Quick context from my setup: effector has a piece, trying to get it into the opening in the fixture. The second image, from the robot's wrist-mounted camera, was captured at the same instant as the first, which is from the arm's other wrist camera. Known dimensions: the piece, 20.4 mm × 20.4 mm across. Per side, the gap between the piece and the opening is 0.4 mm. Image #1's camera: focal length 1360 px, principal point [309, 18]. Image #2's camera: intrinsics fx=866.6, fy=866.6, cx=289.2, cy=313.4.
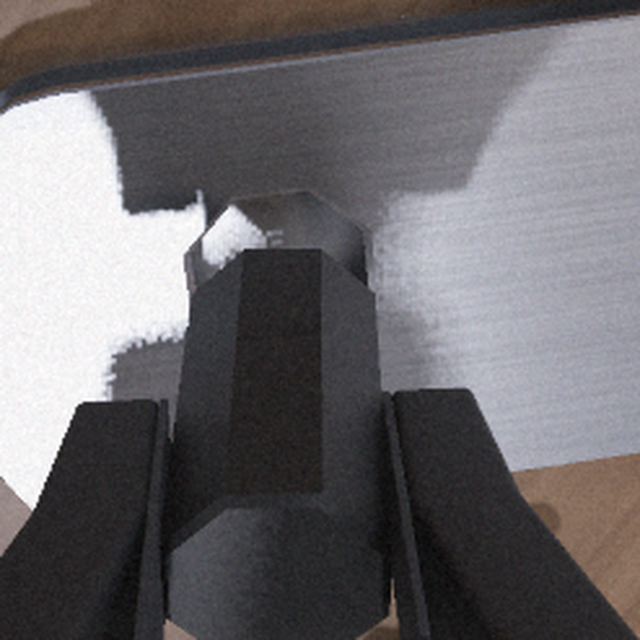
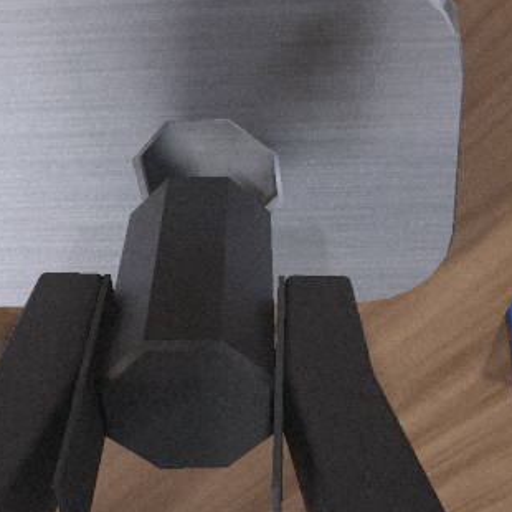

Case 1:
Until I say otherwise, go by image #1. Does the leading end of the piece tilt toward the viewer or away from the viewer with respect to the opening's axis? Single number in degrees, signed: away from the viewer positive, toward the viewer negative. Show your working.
Leading end at [284, 320]
30 mm back along its center line: [277, 522]
If it were straight, that would be at [309, 485]
The difference has a component of 33.4 px away from the viewer
At about 9.14 px/mm, that's 33.4 / 9.14 = 3.7 mm
Its tail end leans asin(3.7 / 30) = 7° that way, so its leading end points toward the viewer
=> -7
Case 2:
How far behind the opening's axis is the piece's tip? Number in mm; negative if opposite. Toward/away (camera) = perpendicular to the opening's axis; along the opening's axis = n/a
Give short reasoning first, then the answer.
Image #1: leading end at [284, 320], opening at [281, 277]
Image #2: leading end at [202, 234], opening at [208, 182]
Let g be the gap along the axis, d the offset away from image #1's camera, and s the offset to the right in image #1
s ≈ -0.4 mm
In image #1 it looks 4.7 mm out along the axis: 0.48 g + 0.88 d = 4.7
In image #2 it looks 7.8 mm out along the axis: 0.62 g - 0.74 d + 0.27 s = 7.8
Solving: g = 11.6 mm, d = -1.0 mm
=> -1.0
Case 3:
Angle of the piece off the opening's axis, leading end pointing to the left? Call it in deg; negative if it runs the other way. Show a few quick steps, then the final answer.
Leading end at [284, 320]
30 mm back along its center line: [277, 522]
If it were straight, that would be at [309, 485]
The difference has a component of 37.7 px to the left
At about 10.86 px/mm, that's 37.7 / 10.86 = 3.5 mm
Its tail end leans asin(3.5 / 30) = 7° that way, so its leading end points to the right
=> -7
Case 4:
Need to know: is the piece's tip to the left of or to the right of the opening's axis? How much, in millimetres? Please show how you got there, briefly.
Leading end at [284, 320], opening at [281, 277]
Gap along the axis ≈ 11.6 mm
Pushed straight in, it lands at [276, 271]
Its miss has a component of 3.5 px to the left
Scale that way ≈ 8.27 px/mm
Offset = 3.5 / 8.27 = 0.4 mm
=> left, 0.4 mm
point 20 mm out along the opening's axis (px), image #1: [295, 367]
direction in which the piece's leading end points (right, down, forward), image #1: [0.00, -0.42, 0.91]
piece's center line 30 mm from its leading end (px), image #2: [191, 368]
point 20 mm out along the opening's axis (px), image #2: [190, 268]
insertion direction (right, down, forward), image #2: [0.07, -0.71, 0.70]
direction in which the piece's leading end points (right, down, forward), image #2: [-0.03, -0.61, 0.79]
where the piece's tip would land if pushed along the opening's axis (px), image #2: [212, 187]
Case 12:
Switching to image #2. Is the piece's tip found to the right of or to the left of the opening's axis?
right
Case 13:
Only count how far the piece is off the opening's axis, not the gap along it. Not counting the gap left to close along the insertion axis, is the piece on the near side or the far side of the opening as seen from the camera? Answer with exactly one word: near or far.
far
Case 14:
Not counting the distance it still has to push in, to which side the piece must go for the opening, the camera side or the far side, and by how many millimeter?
To the camera side, 0.8 mm.
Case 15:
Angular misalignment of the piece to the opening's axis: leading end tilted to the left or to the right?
left
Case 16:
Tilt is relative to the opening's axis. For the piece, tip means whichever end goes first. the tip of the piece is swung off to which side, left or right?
left
